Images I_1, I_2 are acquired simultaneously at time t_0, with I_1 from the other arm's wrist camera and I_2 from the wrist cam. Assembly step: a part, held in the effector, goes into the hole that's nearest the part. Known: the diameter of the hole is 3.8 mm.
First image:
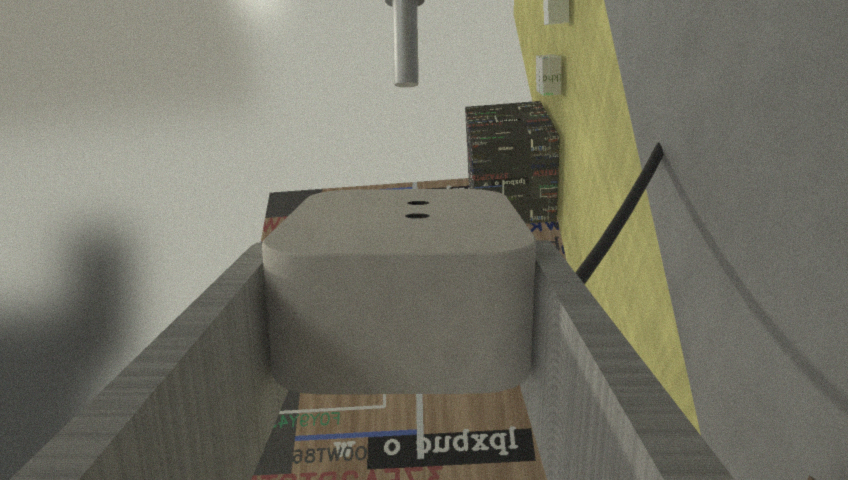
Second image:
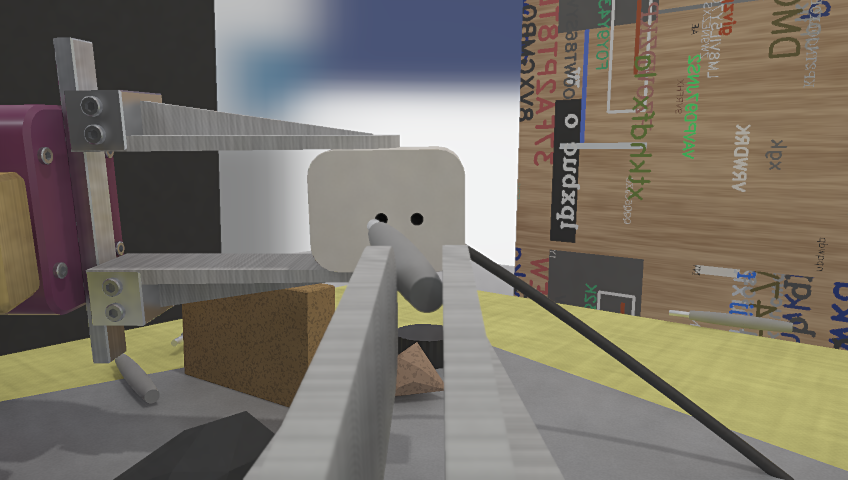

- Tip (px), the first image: (406, 84)
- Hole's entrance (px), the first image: (417, 215)
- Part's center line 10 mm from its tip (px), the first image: (405, 15)
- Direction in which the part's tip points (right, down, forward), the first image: [0.02, 1.00, 0.03]
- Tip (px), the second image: (373, 226)
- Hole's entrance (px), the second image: (381, 219)
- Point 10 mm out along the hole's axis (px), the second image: (377, 225)
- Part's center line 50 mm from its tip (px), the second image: (407, 269)
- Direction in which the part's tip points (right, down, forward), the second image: [-0.20, -0.18, 0.96]
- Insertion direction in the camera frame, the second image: [0.03, -0.19, 0.98]
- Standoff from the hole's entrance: 1.93 cm
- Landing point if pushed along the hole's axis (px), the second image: (381, 214)
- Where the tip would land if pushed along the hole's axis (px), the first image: (408, 215)
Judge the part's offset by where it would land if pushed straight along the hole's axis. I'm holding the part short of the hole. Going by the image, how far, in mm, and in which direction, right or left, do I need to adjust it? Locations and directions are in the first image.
1.4 mm, right
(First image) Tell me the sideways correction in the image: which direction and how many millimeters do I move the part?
Right, 1.4 mm
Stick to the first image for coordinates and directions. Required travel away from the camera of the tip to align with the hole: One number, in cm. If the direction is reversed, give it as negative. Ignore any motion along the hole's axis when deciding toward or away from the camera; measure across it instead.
-0.01
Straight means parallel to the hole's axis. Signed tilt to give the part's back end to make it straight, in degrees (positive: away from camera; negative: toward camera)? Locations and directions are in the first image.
-13°
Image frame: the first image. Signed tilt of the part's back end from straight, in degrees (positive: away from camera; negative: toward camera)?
+13°
